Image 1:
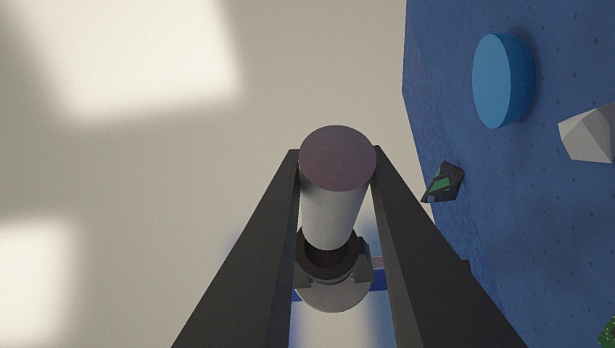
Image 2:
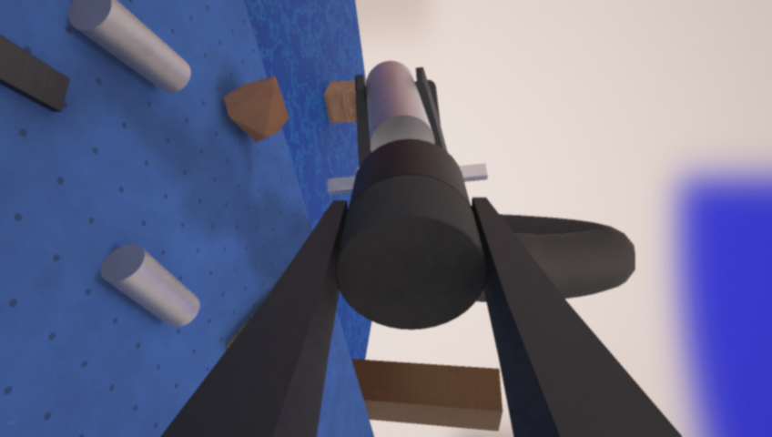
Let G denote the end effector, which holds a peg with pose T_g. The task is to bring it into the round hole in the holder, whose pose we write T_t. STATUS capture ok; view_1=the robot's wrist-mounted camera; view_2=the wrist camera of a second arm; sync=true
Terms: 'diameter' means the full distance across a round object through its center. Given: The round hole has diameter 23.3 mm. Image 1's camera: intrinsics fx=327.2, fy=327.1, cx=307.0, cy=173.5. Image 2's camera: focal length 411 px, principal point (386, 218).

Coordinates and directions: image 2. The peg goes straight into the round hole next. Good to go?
No. Swing the peg's back end 6 degrees right and 5 degrees away from the camera, pivoting on its tip. Shift the peg 2 mm right and 5 mm away from the camera. Then guide it straight in.
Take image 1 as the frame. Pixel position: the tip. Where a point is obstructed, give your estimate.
(326, 225)
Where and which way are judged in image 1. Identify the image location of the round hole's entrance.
(326, 245)
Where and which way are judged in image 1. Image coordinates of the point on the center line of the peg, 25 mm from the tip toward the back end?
(330, 204)
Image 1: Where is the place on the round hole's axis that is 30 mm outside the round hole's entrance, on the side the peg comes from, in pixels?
(323, 233)
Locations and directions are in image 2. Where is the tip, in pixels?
(402, 145)
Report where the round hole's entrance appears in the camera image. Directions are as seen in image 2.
(408, 191)
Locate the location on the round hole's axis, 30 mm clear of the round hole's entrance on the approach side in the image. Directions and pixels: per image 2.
(407, 152)
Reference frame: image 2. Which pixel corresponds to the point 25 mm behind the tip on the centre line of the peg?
(396, 116)
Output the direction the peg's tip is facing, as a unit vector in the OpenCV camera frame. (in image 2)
[0.07, 0.61, -0.79]
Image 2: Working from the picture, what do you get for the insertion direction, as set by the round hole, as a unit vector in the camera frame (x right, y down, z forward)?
[-0.04, 0.54, -0.84]
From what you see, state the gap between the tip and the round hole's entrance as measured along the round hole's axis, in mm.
25
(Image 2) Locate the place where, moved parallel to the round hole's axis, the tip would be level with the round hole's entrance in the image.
(402, 177)
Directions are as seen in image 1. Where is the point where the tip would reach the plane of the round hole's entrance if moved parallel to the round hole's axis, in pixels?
(328, 236)
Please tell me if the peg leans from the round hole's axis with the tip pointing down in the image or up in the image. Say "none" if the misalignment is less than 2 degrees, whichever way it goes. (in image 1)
down
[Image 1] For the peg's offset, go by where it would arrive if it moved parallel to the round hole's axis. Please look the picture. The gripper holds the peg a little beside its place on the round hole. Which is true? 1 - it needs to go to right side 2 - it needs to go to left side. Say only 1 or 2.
2
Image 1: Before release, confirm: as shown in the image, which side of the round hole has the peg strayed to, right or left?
Right
